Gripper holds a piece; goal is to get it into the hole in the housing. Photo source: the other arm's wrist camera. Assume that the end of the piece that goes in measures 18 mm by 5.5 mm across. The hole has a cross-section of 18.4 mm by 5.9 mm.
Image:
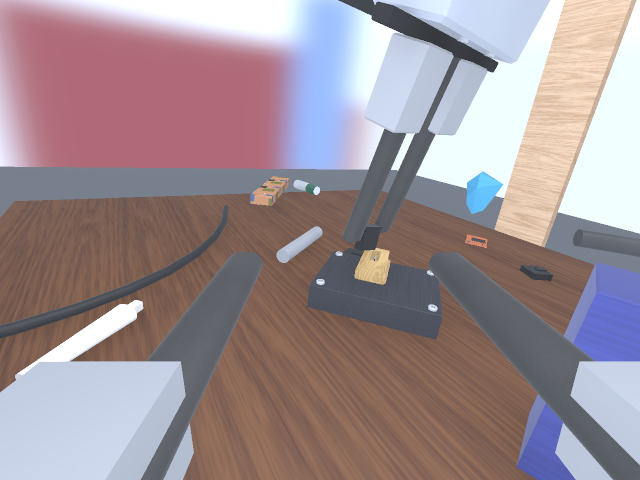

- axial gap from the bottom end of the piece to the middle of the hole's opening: 4 mm
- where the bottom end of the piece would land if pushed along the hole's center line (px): (363, 254)

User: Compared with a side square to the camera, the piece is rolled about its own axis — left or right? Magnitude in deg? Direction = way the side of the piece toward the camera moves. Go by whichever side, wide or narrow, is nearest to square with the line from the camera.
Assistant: left, 32 degrees
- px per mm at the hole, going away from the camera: 0.5
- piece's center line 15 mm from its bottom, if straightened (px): (368, 228)
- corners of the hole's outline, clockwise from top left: (373, 250), (381, 251), (378, 261), (369, 259)
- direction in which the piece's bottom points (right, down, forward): [-0.21, 0.95, 0.21]
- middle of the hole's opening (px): (375, 255)
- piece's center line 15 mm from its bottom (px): (370, 227)

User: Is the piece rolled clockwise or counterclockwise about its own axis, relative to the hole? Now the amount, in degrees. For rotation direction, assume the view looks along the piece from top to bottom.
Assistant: clockwise, 28 degrees

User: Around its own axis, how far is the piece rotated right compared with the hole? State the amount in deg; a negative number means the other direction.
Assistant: -28

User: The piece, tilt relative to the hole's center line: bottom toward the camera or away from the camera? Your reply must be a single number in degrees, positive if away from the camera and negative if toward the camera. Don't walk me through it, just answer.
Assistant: -9

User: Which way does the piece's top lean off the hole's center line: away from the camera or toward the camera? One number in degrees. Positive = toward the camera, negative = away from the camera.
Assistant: -9
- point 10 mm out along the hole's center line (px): (377, 242)
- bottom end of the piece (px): (364, 249)
